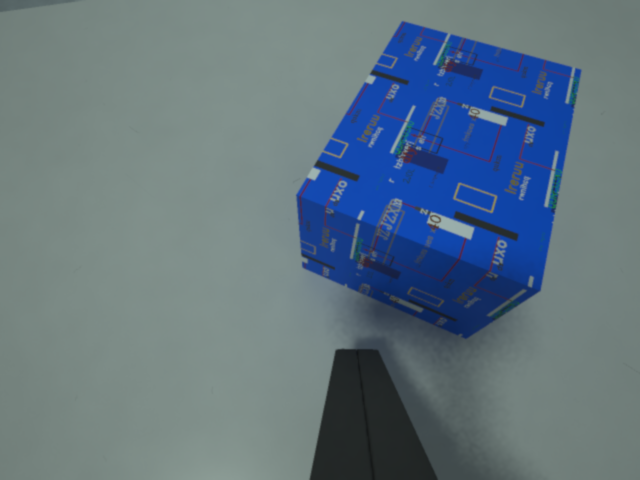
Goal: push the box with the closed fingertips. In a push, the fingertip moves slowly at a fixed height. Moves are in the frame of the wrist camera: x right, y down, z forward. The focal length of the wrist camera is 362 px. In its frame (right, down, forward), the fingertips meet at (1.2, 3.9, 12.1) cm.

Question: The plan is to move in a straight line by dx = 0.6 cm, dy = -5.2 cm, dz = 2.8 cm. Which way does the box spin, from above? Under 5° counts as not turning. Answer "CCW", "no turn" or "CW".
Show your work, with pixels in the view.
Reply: The push goes from (355, 357) to (363, 209).
In the view, it goes mostly up.
The center of mass is at (433, 175).
The push's line passes left of the center of mass.
Pushing up, left of the center of mass, turns it clockwise.
Answer: CW

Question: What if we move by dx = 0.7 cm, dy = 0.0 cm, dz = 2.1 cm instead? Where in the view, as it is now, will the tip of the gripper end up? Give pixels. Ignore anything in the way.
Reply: (369, 339)

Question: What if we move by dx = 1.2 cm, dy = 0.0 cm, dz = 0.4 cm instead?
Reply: (388, 354)
